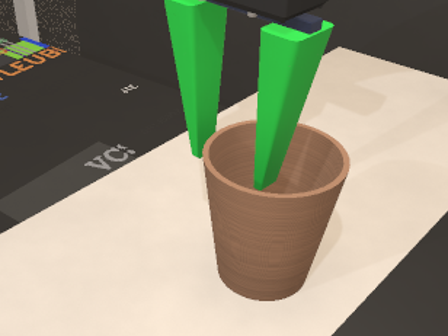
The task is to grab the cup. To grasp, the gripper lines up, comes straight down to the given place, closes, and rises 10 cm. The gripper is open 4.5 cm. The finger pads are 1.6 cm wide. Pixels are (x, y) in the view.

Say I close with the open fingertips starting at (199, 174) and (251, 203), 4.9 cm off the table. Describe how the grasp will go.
It's held firmly, and lifts cleanly.
